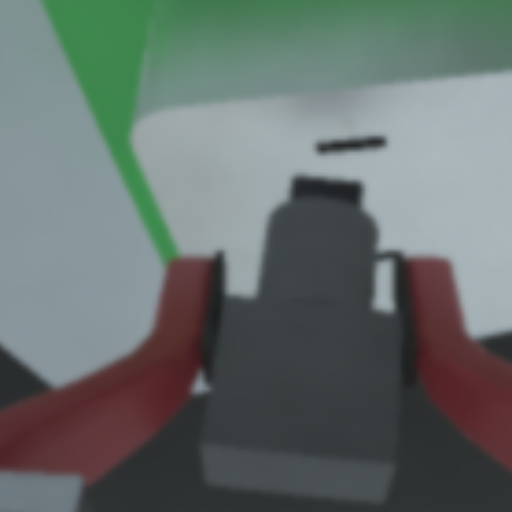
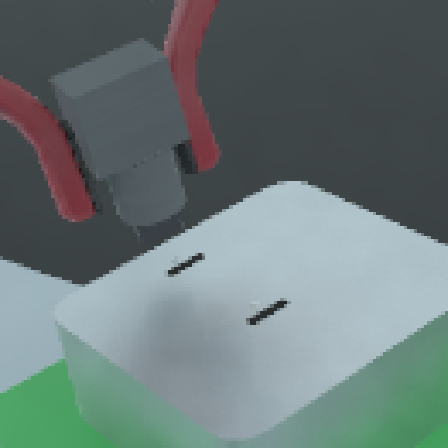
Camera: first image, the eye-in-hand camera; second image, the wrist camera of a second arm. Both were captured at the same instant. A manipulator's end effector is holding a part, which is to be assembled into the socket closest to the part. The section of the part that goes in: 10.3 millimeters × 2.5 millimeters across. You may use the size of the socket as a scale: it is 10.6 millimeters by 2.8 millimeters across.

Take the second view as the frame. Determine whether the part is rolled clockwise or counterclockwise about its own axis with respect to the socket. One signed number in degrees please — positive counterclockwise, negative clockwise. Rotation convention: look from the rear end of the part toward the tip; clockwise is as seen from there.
-11

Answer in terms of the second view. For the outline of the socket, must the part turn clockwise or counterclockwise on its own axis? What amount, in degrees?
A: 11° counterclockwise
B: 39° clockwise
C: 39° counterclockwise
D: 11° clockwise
A

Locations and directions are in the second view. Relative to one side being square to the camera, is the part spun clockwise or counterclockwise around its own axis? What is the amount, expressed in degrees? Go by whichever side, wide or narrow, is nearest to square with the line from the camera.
Hard to tell from this view: probably between 2° clockwise and 32° counterclockwise. I'd look again from closer, or from another side.

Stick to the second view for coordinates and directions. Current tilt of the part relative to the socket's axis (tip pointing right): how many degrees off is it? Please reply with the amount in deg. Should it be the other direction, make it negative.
5

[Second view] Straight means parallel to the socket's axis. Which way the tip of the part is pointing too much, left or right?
It points too much to the right.
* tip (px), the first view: (327, 183)
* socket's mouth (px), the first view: (350, 145)
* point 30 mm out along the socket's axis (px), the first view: (356, 319)
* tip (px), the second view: (161, 235)
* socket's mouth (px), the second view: (185, 264)
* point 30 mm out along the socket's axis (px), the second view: (162, 150)
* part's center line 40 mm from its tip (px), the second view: (113, 83)
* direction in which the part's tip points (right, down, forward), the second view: [0.22, 0.82, 0.54]
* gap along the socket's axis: 9 mm
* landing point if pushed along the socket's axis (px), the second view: (168, 267)
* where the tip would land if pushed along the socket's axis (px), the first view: (327, 136)

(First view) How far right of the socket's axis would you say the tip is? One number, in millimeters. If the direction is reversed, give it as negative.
-3

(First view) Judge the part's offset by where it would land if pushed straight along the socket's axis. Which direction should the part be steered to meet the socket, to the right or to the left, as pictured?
It should be steered to the right.
